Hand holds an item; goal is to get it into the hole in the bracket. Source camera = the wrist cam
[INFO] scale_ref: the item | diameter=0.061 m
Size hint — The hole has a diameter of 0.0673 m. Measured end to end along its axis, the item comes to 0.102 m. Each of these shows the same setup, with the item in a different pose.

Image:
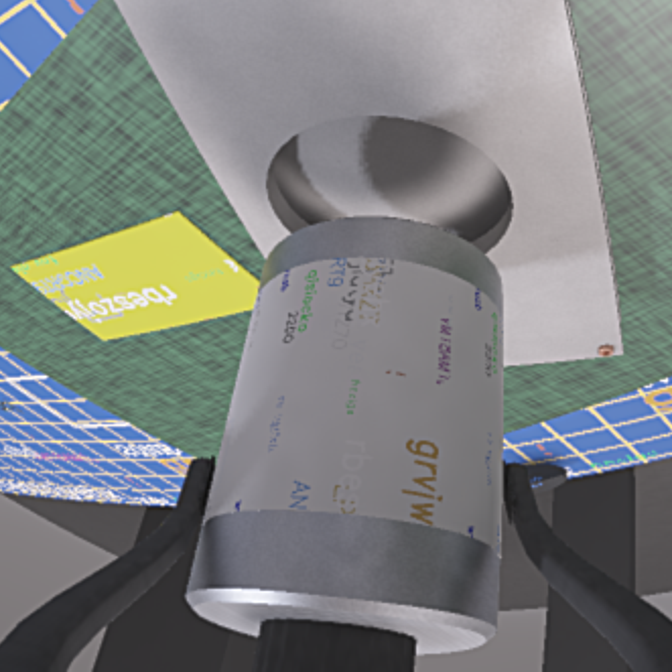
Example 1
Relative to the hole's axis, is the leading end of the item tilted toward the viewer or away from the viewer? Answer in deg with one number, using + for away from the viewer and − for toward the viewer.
0

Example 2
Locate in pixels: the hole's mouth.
(387, 204)

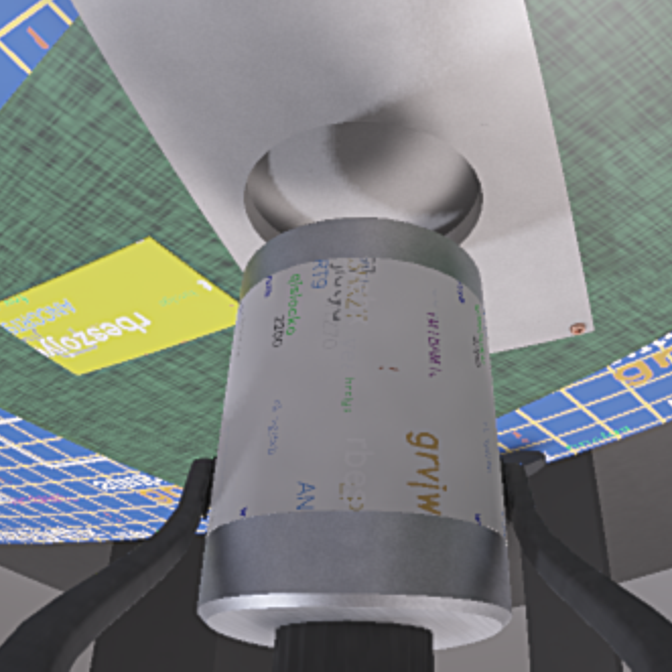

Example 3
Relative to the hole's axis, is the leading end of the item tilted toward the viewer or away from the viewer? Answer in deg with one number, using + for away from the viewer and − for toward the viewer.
0

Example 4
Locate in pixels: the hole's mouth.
(363, 207)

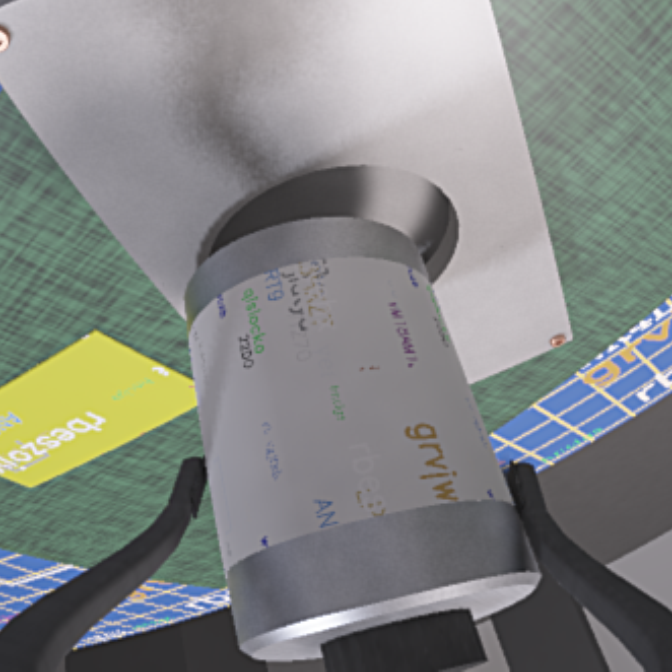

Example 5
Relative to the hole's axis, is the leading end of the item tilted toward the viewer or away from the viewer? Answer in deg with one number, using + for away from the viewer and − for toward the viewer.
-6

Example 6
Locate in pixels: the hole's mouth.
(336, 259)

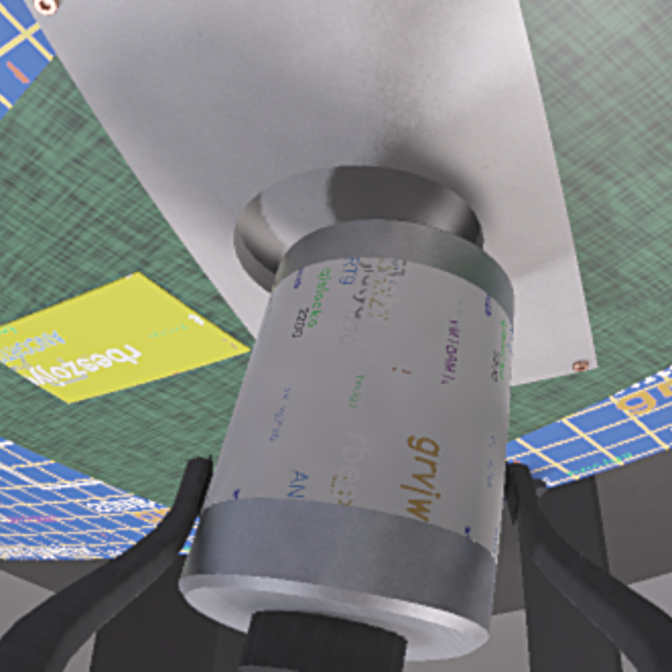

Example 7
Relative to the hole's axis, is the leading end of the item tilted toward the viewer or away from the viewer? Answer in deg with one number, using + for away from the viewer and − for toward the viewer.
1

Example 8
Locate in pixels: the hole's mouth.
(358, 250)

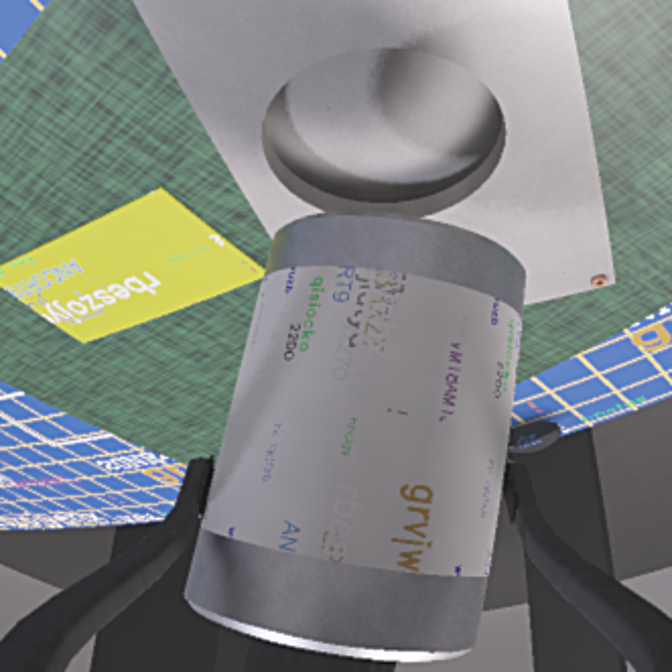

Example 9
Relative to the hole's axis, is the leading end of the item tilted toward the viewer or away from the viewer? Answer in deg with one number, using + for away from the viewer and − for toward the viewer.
-18

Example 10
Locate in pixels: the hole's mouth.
(383, 144)

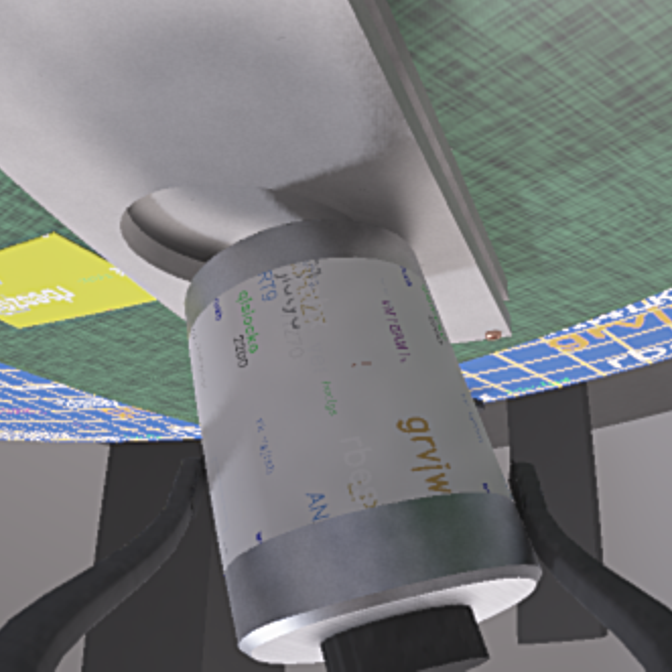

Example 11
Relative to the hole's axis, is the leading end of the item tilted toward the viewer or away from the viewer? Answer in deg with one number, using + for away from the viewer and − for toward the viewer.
14

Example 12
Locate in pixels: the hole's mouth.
(245, 247)

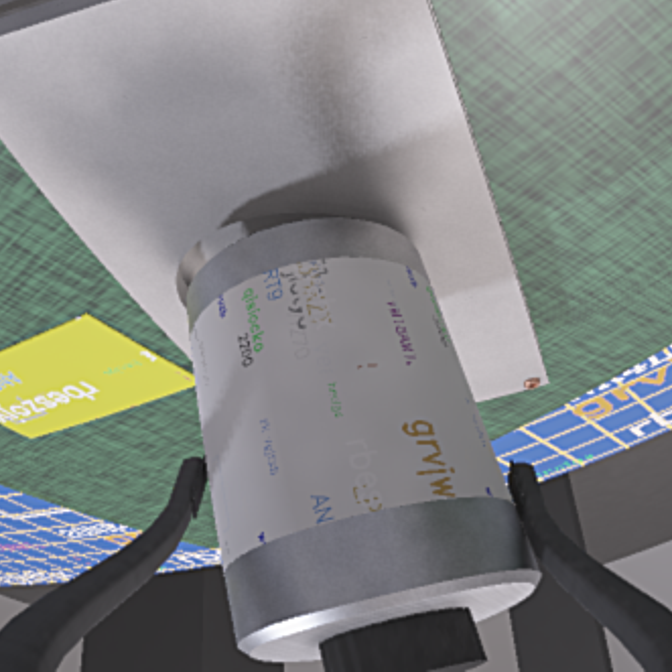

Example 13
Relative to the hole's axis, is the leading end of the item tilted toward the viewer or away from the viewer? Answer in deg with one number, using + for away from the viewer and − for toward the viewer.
0

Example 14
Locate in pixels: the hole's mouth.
(300, 290)

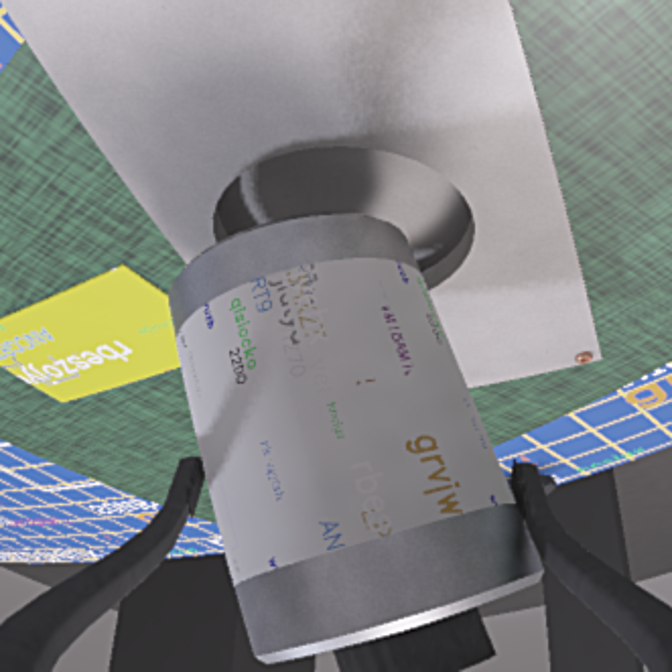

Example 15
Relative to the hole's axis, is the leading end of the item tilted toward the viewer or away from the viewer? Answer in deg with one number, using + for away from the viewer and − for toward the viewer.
-9

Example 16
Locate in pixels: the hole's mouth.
(343, 237)
